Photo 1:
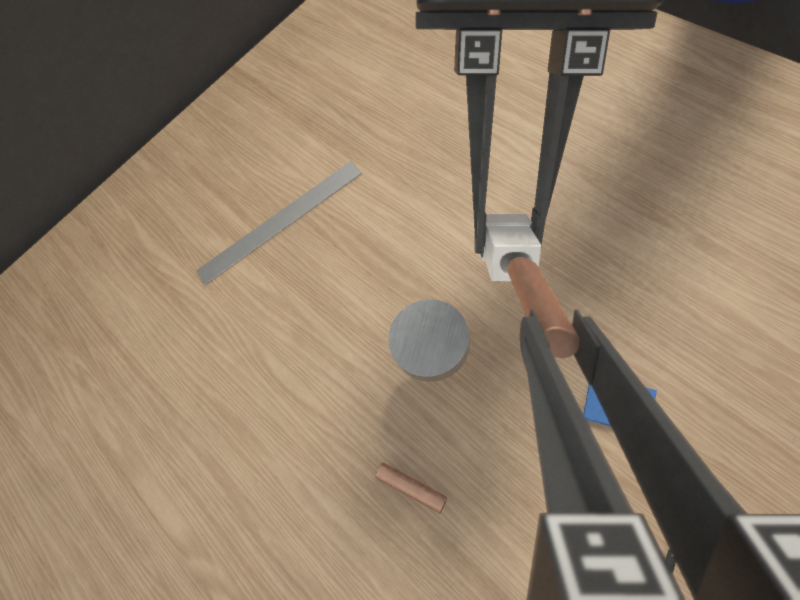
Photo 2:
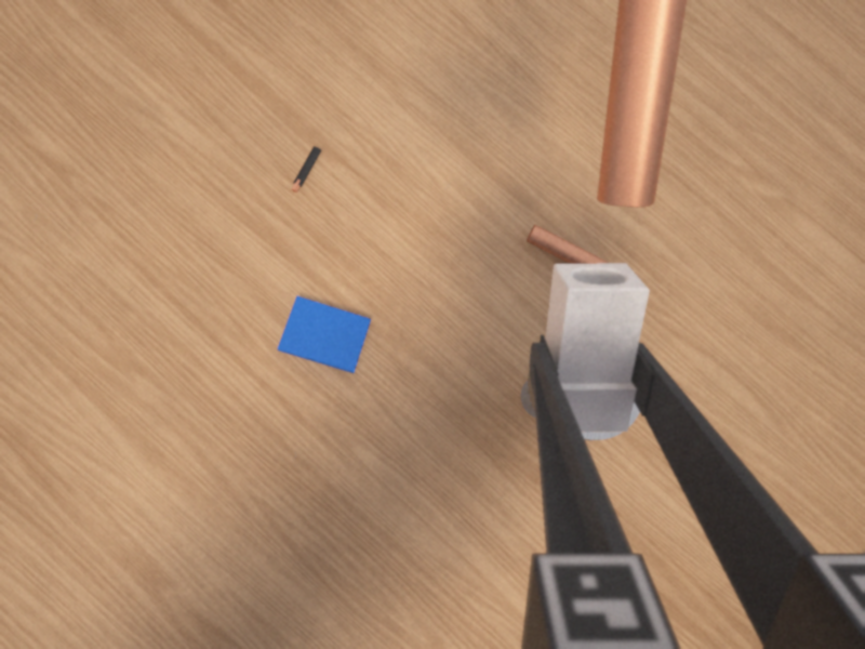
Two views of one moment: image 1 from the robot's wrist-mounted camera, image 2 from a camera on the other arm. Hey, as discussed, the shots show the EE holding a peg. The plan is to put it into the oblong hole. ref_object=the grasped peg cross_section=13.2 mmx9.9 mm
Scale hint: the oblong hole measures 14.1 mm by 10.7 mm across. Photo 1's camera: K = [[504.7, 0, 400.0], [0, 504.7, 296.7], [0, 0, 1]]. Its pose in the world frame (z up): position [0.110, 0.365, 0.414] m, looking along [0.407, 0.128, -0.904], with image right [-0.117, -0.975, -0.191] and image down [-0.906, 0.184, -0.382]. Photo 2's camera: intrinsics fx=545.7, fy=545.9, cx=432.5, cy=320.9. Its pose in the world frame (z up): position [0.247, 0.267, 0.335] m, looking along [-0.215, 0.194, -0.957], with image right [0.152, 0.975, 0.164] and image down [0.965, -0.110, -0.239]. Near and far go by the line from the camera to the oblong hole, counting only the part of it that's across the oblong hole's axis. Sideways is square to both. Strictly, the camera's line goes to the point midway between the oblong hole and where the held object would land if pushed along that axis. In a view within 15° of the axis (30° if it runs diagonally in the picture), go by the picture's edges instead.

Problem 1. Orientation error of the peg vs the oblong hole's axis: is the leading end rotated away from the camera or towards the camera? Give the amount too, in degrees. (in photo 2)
Towards, 1 degree
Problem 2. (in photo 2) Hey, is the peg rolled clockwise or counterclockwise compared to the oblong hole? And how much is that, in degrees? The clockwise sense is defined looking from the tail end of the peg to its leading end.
Clockwise, 25 degrees
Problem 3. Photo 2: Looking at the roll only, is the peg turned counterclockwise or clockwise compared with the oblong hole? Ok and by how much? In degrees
Clockwise, 25 degrees
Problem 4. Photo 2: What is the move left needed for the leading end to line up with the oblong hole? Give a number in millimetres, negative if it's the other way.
3.2
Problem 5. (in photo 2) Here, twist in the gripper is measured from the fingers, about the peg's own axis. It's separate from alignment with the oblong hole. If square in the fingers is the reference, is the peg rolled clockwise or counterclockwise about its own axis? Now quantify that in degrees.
Clockwise, 25 degrees
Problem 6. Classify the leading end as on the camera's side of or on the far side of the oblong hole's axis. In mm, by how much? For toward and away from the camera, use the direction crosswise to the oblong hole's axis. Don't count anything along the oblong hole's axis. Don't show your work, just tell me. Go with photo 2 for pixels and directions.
Camera's side, 5.2 mm
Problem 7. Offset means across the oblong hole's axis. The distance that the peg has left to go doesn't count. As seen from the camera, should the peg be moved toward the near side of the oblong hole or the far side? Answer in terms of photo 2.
far
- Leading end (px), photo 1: [522, 269]
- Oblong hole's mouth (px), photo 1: [515, 263]
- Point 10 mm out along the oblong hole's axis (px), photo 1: [519, 272]
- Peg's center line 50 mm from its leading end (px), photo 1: [553, 332]
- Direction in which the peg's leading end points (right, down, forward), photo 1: [0.02, -0.45, 0.89]
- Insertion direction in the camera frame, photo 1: [0.04, -0.42, 0.91]
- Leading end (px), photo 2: [625, 201]
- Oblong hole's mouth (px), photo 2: [599, 275]
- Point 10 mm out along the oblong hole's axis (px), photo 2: [605, 240]
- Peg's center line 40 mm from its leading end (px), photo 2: [650, 10]
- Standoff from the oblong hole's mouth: 21.9 mm
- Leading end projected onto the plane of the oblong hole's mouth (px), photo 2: [610, 284]
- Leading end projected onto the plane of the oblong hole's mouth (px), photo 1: [514, 251]
